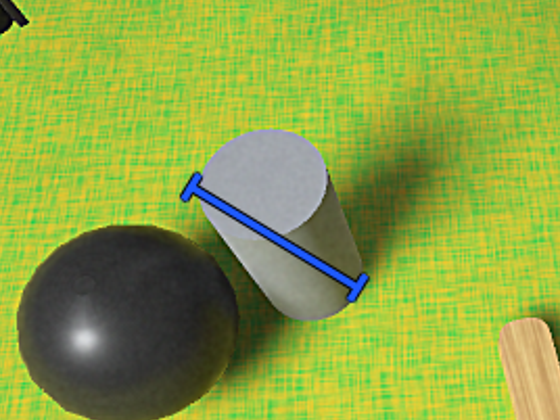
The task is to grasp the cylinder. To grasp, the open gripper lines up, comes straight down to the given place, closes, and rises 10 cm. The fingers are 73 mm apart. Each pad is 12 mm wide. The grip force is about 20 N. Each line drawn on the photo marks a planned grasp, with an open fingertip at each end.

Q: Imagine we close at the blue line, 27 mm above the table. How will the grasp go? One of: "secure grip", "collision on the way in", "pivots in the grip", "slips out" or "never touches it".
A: secure grip
